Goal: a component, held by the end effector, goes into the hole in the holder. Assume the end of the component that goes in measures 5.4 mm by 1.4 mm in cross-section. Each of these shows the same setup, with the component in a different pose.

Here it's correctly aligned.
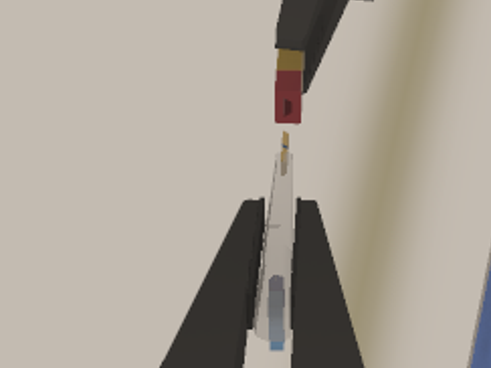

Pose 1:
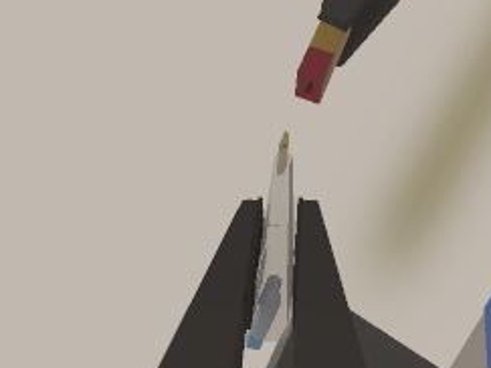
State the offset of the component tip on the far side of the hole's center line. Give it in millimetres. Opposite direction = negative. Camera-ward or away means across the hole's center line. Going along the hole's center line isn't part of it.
10
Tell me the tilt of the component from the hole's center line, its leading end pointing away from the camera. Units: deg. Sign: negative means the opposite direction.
17

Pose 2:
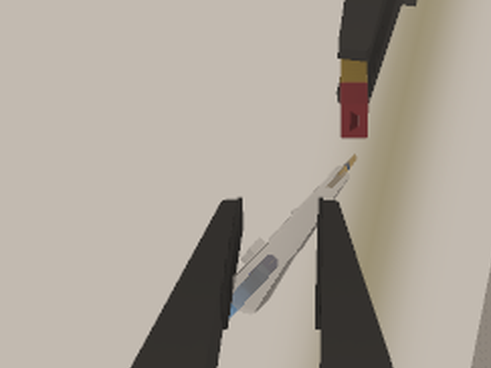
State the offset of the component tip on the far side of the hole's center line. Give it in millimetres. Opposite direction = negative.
10
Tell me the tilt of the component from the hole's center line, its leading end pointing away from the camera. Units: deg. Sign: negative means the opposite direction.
14

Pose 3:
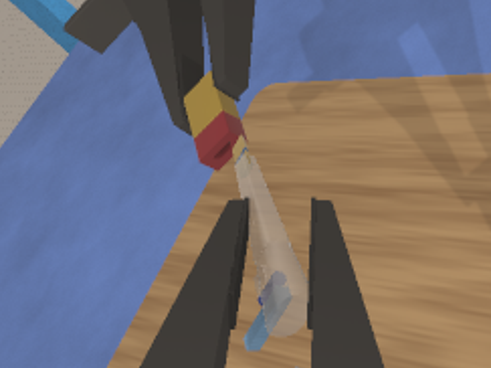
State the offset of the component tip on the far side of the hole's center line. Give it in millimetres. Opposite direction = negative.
-4
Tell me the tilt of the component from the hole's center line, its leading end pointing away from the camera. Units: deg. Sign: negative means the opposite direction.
0

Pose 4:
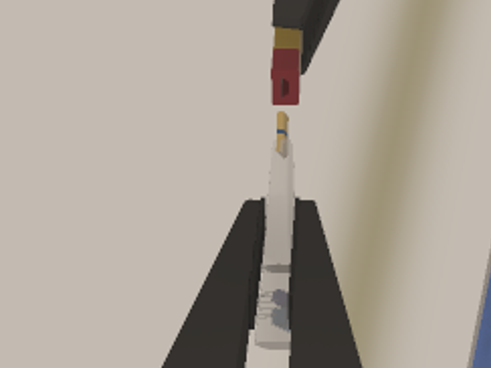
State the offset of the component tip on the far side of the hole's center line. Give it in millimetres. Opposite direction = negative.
1
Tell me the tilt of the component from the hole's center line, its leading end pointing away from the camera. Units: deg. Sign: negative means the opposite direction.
-26
